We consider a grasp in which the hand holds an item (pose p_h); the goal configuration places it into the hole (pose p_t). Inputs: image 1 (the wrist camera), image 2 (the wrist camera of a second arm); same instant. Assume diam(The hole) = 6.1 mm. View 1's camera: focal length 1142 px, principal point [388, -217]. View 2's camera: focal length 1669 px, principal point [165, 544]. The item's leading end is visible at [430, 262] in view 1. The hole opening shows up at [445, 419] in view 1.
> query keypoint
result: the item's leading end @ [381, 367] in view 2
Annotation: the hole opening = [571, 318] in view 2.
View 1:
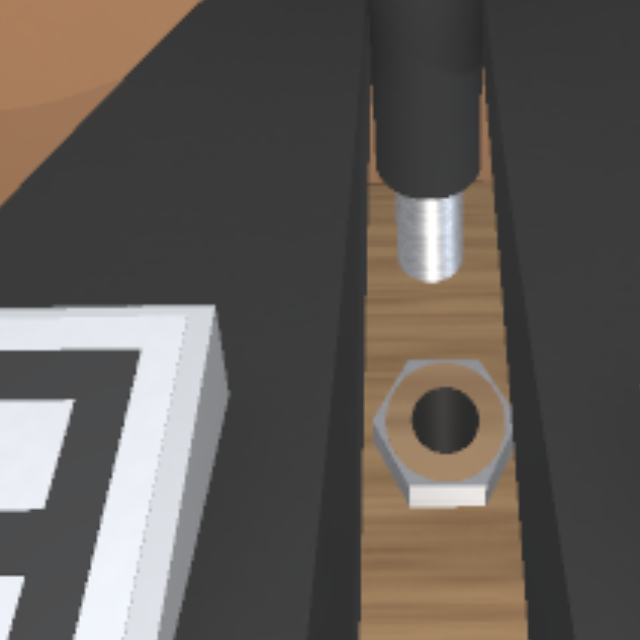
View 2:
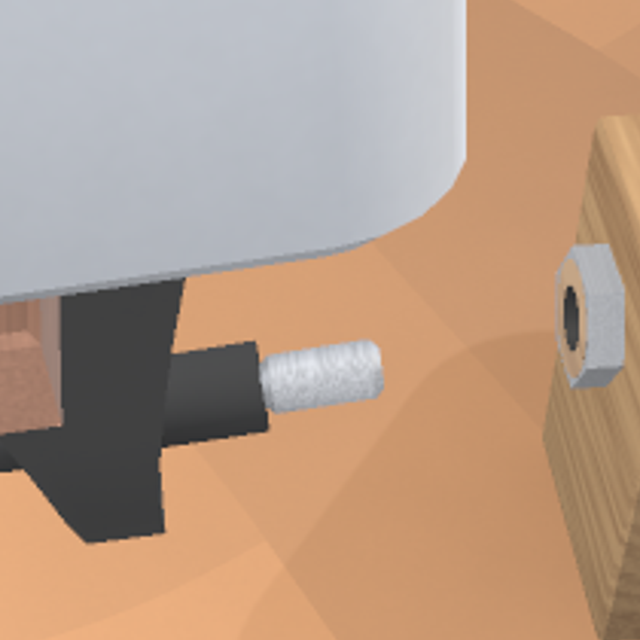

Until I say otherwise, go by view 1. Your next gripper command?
Tilt the item's back end 6.8° to the near side, pivoting on its leading end. Shift the item 1.0 mm right and 3.3 mm to the near side. Then guide it straight in.
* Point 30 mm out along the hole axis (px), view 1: [441, 192]
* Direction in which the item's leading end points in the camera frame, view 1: [0.03, 0.91, 0.41]
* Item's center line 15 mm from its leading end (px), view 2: [219, 392]
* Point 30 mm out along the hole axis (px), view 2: [241, 343]
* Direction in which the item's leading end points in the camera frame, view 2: [0.98, -0.15, -0.10]
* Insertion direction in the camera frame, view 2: [1.00, -0.07, -0.01]
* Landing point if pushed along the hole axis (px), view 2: [569, 353]
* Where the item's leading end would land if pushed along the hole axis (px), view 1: [433, 384]
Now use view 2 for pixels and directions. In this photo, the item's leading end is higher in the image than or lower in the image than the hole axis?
Lower
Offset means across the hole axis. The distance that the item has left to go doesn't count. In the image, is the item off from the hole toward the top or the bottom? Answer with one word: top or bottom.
bottom
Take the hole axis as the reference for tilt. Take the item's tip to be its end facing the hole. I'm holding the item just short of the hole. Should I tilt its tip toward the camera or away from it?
Away from the camera.
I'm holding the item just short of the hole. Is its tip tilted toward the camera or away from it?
Toward the camera.
